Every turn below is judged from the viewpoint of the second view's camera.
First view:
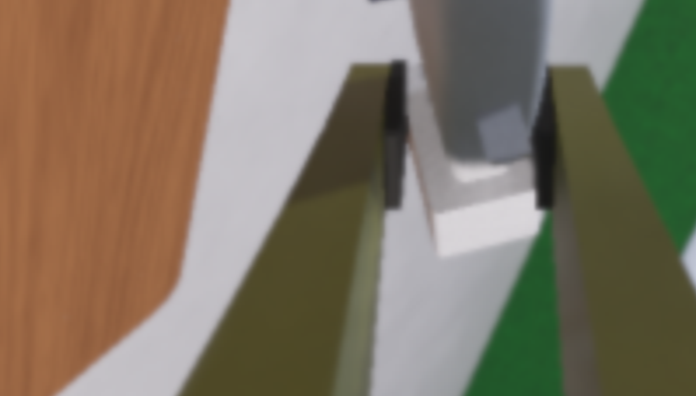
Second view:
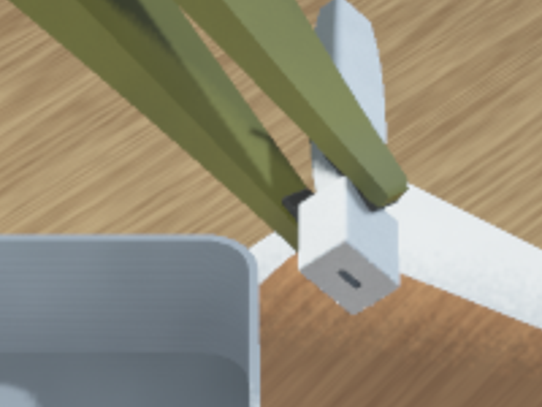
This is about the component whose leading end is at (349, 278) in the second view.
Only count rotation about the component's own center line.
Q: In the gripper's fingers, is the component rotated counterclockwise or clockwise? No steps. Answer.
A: clockwise

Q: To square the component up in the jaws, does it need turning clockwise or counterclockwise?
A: counterclockwise
